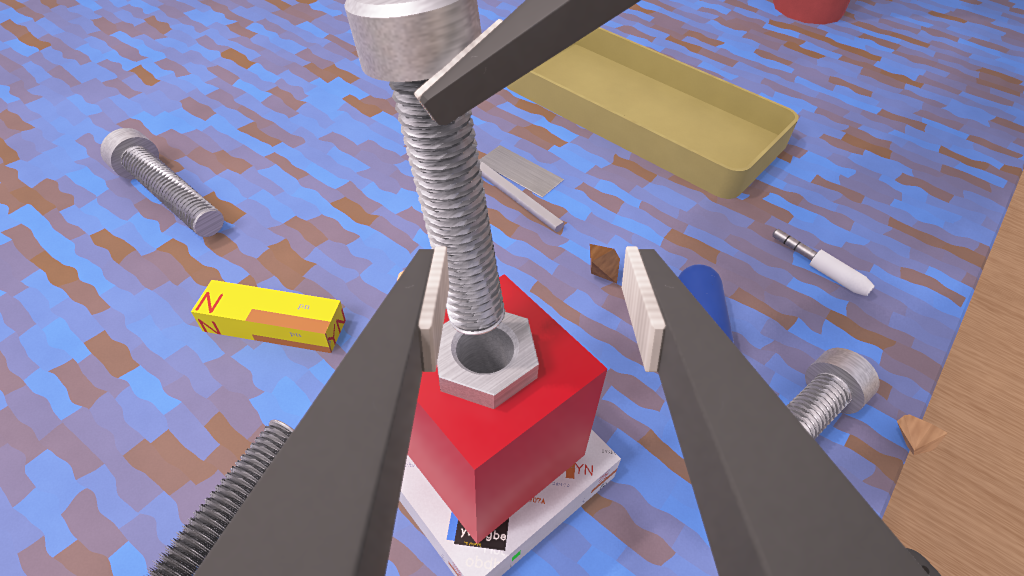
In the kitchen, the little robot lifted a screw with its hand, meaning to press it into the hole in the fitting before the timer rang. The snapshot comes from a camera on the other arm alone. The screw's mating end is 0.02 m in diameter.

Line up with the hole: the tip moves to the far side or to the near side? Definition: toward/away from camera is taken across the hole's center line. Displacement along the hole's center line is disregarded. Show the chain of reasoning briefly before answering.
Tip at [477, 316], hole at [485, 346]
Gap along the axis ≈ 14.2 mm
Pushed straight in, it lands at [477, 340]
Its miss has a component of 6.2 px to the far side
Scale that way ≈ 2.25 px/mm
Offset = 6.2 / 2.25 = 2.8 mm
Answer: Near side
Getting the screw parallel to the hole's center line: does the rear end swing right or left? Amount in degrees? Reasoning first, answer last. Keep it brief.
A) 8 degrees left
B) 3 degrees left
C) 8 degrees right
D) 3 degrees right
Tip at [477, 316]
50 mm back along its center line: [452, 195]
If it were straight, that would be at [475, 209]
The difference has a component of 23.6 px left
At about 3.44 px/mm, that's 23.6 / 3.44 = 6.9 mm
Its rear end leans asin(6.9 / 50) = 8° that way, so its tip points right
Answer: C
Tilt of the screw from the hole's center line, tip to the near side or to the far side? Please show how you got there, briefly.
If it were straight, the screw would be seen about 38° from end-on
It's seen about 47° from end-on
Its rear end leans 47 - 38 = 9° to the far side, so its tip points to the near side
Answer: Near side
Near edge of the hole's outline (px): [485, 370]
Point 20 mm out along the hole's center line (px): [485, 312]
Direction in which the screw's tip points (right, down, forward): [0.11, 0.74, 0.66]
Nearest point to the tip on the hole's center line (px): [485, 322]
